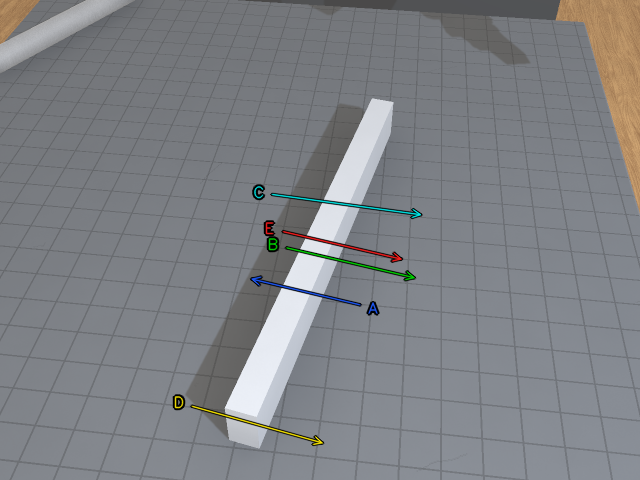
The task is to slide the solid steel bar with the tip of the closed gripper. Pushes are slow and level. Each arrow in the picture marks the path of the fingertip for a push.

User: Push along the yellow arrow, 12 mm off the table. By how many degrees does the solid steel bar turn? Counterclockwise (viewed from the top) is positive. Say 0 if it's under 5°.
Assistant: 17
